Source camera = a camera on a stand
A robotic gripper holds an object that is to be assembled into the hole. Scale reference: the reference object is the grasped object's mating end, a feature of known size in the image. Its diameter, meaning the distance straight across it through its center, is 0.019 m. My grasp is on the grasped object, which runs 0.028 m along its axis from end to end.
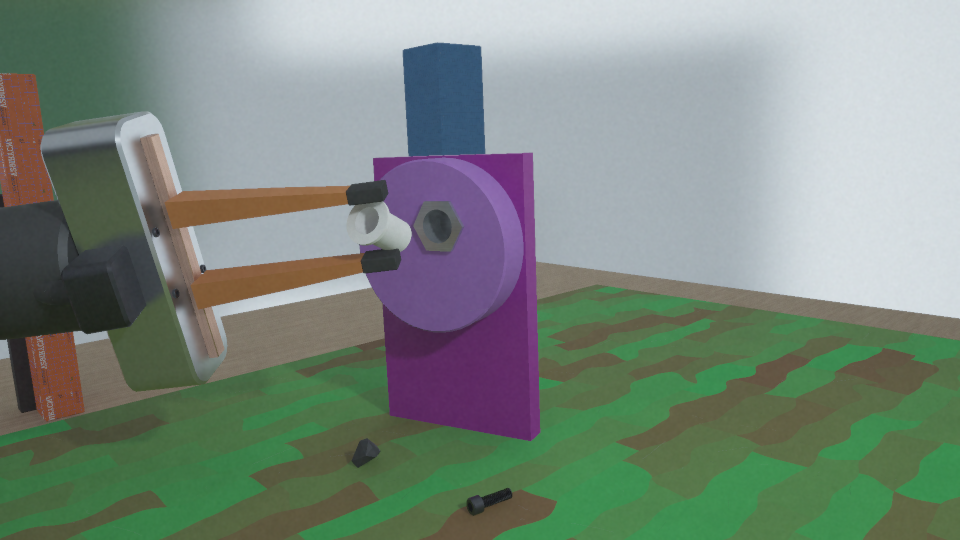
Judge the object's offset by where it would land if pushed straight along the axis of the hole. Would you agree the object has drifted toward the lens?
Yes
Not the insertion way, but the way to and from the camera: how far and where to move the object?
3 mm farther from the camera
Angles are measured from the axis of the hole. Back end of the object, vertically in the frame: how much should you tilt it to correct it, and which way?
24°, down
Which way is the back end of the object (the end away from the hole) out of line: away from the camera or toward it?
Toward it
